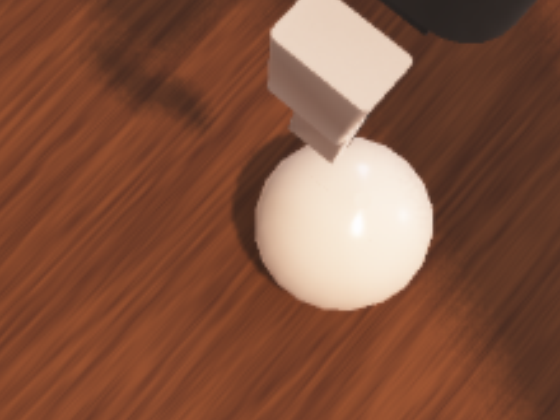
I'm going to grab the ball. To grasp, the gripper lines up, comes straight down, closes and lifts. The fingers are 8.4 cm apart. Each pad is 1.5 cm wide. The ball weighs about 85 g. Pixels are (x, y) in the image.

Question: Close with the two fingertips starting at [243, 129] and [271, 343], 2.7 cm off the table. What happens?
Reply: A finger catches its edge, and pushes it aside.
